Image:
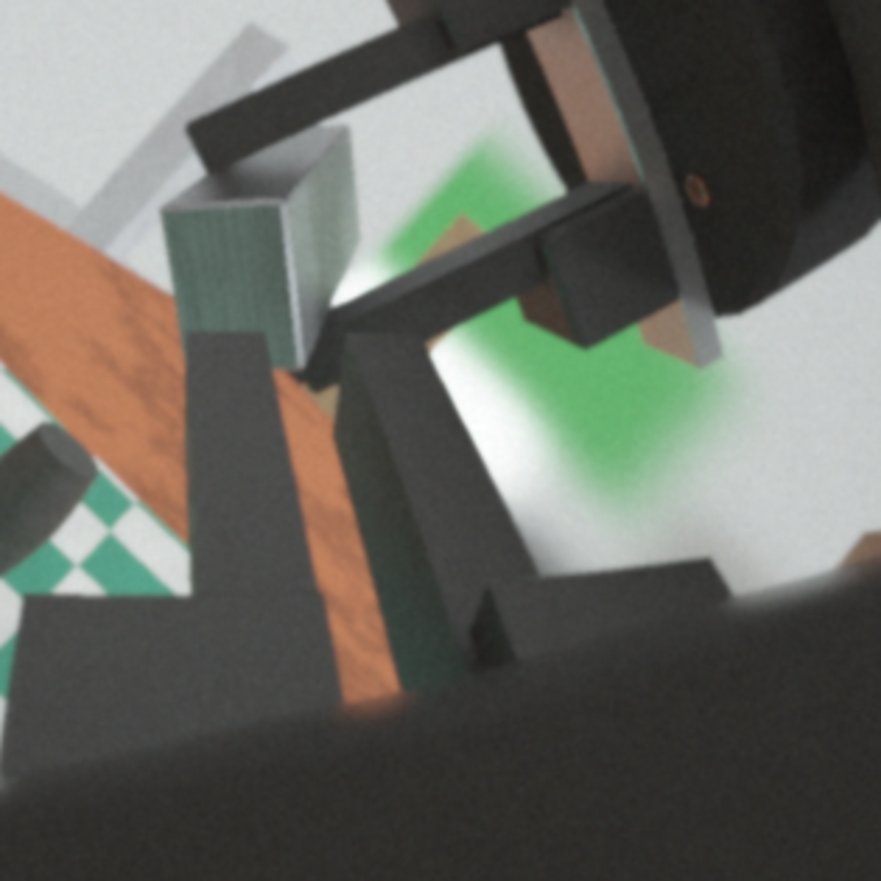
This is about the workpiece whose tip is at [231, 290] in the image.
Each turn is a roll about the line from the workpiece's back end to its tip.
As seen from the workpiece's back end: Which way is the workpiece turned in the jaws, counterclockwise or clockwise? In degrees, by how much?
Counterclockwise, 20°
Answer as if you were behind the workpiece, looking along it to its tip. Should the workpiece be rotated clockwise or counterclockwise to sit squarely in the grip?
Clockwise
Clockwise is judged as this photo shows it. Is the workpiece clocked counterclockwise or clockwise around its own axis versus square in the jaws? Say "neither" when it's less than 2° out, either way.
Clockwise
